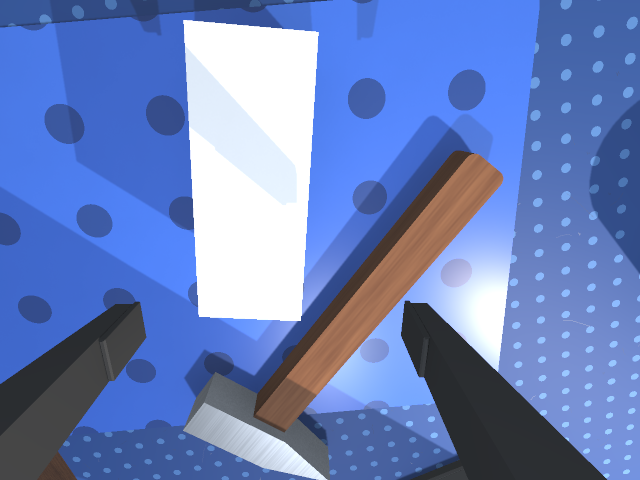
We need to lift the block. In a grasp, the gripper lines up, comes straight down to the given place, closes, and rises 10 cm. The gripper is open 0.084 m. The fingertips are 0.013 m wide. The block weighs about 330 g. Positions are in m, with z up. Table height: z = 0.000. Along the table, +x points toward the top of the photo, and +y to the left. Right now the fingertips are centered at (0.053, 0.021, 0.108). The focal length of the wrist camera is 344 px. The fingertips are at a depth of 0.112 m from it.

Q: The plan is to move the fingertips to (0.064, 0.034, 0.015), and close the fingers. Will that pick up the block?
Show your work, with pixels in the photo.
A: Open fingertips: (191, 211) and (339, 212)
Their height above the table: 0.015 m
Way in: clear.
The fingers overlap it by 0.056 m from their tips.
Width at the pads: 0.045 m
Once gripped, the pads press on it head-on.
Weight: about 330 g
Center of mass: (262, 178), 0.022 m horizontally from the middle of where it's gripped
The pads can hold that.
Answer: Yes.

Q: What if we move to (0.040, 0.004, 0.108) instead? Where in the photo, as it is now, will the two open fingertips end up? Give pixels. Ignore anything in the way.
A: (200, 350) and (446, 348)

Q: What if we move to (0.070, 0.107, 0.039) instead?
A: (20, 213) and (195, 214)
